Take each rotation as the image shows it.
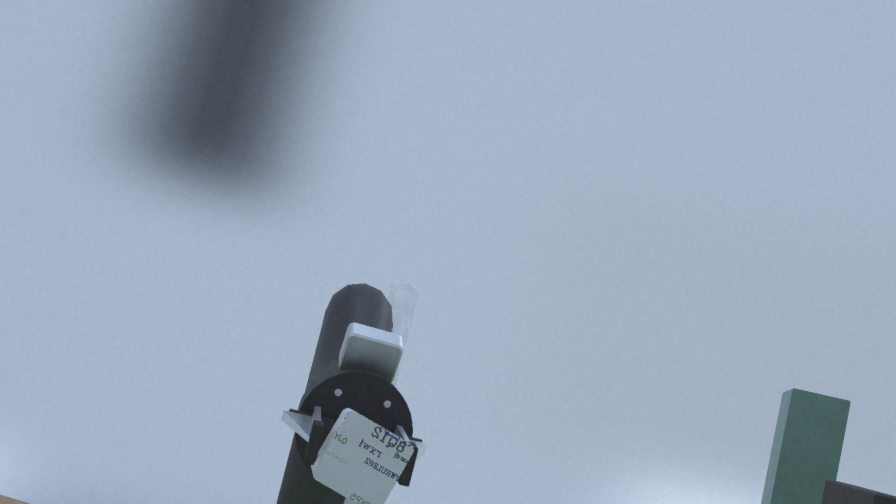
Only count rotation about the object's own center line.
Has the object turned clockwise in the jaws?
Yes

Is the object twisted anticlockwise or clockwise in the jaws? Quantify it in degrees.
16.7 deg clockwise
